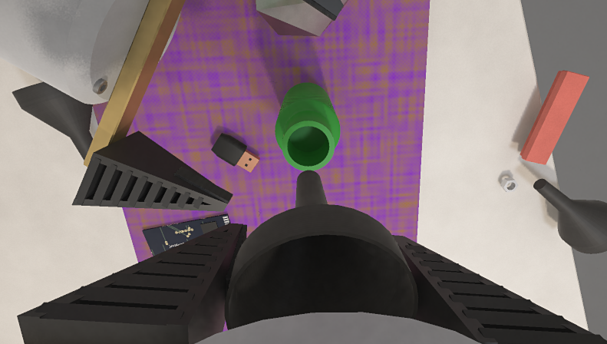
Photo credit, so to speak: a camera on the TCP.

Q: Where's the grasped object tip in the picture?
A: (308, 181)

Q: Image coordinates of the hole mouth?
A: (308, 146)

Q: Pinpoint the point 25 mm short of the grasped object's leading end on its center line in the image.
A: (312, 215)

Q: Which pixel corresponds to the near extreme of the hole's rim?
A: (307, 126)

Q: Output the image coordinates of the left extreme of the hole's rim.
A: (287, 147)

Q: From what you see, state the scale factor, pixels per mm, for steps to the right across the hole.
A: 2.2

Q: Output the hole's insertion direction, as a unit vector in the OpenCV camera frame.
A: [-0.03, -0.35, 0.94]

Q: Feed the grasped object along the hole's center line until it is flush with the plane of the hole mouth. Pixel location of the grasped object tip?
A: (308, 157)

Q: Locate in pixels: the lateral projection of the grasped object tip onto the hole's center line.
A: (309, 168)

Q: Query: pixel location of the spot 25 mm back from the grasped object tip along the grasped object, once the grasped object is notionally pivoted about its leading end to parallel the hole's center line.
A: (309, 213)

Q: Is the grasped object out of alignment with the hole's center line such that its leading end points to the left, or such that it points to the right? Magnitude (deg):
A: 2 degrees left

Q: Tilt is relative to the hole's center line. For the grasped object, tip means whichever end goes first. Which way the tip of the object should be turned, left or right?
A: It should be turned to the right.

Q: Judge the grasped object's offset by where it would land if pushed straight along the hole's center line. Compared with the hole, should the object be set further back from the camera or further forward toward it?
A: Further forward

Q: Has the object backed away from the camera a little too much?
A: Yes

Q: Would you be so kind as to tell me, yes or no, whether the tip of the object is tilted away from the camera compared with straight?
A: No

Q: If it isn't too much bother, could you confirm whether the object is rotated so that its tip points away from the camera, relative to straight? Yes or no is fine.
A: No

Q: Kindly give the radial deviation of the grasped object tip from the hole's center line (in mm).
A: 4.9
